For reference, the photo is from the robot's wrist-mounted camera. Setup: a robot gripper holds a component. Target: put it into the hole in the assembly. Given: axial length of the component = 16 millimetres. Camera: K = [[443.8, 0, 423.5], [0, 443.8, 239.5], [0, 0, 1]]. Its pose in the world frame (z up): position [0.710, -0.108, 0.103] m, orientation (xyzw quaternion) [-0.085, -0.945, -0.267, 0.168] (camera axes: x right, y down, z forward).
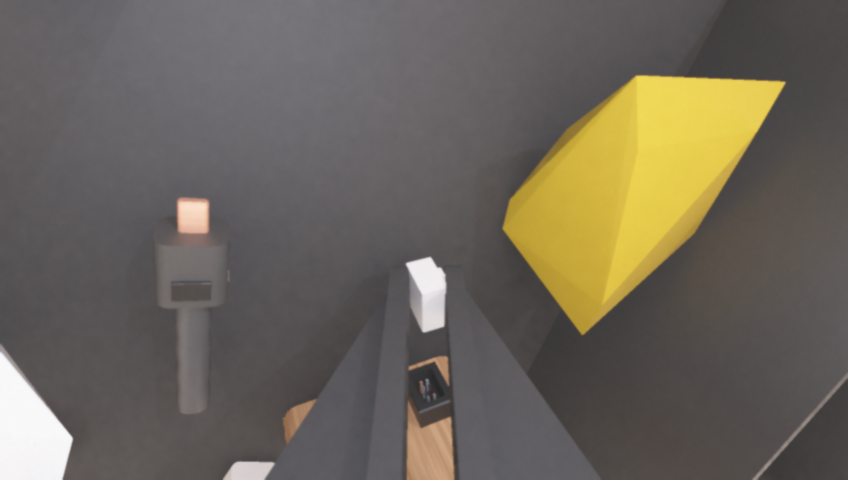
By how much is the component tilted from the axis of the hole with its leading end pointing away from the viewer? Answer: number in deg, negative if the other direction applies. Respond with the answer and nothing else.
6

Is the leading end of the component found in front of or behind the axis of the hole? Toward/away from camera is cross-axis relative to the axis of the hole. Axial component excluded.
Behind

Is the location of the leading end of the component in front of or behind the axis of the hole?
Behind

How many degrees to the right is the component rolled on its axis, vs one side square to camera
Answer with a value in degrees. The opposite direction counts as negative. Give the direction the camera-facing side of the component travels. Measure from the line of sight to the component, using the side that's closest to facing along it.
20

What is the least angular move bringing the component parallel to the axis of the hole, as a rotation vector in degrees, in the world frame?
[7, 0, 1]

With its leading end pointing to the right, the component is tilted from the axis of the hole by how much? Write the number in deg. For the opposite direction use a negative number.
-3

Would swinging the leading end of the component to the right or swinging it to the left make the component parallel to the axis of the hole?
Right

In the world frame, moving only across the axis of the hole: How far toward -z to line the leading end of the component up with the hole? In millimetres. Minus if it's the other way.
-3

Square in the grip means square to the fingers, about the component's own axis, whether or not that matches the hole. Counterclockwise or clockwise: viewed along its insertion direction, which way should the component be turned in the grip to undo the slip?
It should be turned clockwise in the grip.

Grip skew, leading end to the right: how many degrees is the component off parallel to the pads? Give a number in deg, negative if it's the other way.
0

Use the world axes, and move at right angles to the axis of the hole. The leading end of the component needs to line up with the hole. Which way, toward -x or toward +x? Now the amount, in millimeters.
3 mm +x

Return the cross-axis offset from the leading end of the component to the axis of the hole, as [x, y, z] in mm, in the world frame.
[3.0, 0.0, 3.5]

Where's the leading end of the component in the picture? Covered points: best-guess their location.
(426, 315)

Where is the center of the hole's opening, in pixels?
(427, 385)

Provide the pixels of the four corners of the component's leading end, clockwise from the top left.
(409, 305), (430, 299), (444, 326), (422, 333)

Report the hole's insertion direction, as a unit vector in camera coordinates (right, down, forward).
[0.07, 0.84, 0.53]

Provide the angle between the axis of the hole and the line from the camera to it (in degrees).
40

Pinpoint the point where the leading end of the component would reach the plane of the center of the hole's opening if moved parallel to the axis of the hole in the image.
(432, 373)

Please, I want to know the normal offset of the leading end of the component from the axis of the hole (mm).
5
